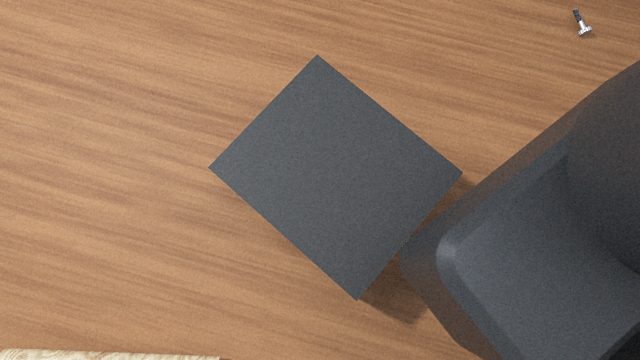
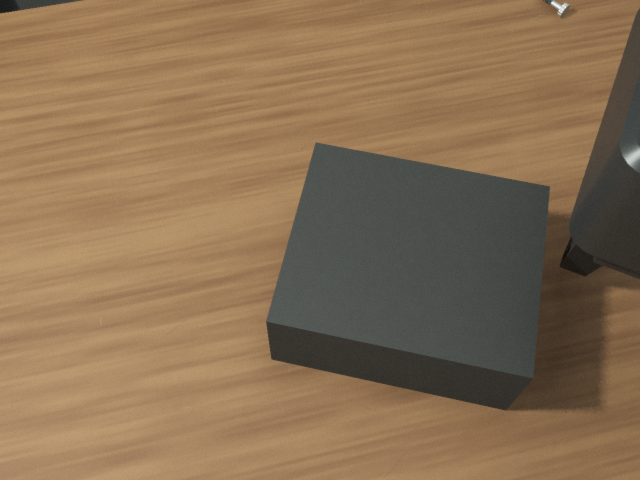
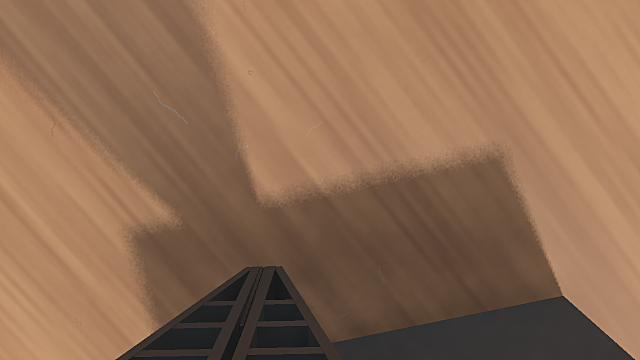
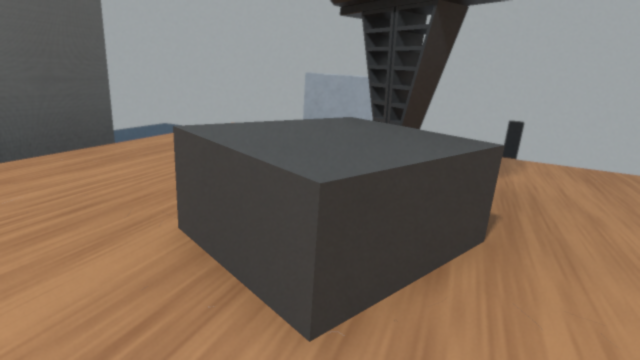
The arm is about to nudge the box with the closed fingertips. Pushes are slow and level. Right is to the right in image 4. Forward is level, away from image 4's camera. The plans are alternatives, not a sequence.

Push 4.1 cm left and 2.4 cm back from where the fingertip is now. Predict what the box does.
It slides, and turns counterclockwise by about 15° (seen from above).

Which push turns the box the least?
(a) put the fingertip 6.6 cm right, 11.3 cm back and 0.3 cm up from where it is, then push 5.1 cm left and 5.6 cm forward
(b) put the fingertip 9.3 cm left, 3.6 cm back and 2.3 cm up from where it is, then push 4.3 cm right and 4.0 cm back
(b)

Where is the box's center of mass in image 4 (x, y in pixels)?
[338, 187]

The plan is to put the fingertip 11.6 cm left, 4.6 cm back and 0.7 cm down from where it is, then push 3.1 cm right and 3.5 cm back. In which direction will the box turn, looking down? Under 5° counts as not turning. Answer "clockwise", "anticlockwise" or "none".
anticlockwise

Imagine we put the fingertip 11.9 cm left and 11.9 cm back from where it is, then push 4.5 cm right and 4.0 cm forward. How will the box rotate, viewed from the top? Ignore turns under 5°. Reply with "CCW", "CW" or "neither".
CW

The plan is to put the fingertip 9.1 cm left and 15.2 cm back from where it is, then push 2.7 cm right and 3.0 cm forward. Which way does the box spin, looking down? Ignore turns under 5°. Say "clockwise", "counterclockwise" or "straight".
straight

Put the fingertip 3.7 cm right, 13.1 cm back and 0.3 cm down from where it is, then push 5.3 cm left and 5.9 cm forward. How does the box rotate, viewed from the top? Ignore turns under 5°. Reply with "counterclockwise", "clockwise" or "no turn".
counterclockwise

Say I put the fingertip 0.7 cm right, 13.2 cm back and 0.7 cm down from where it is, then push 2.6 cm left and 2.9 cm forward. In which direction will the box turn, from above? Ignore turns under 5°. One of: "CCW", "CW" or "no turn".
no turn
